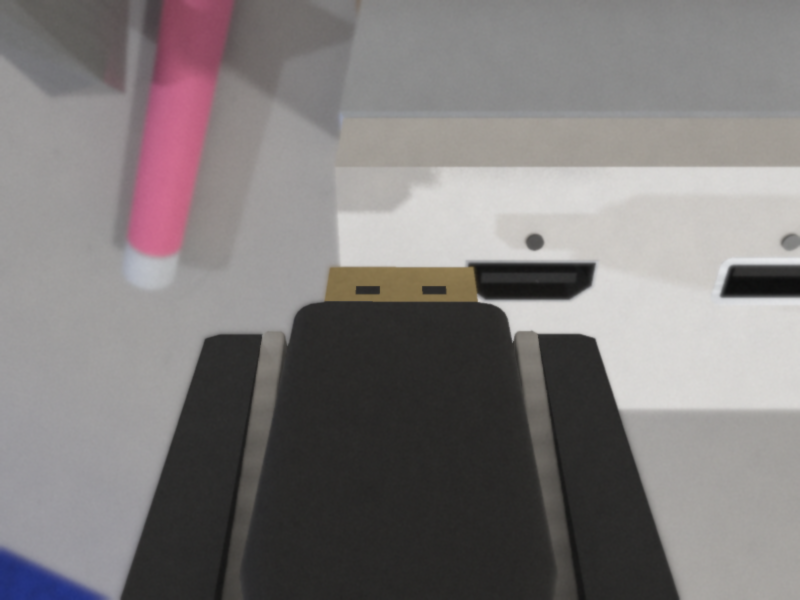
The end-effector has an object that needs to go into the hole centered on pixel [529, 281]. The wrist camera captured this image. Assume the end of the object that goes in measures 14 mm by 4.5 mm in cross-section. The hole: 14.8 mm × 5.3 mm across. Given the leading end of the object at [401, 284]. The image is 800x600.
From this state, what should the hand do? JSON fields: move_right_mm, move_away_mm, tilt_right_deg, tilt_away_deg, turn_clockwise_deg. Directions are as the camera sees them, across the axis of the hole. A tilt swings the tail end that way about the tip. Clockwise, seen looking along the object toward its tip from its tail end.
{"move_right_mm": 13.7, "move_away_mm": 9.5, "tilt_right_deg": 0, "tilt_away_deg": 0, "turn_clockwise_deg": 0}
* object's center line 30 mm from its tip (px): [399, 544]
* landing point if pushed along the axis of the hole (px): [401, 229]
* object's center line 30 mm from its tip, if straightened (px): [401, 542]
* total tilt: 0.5°
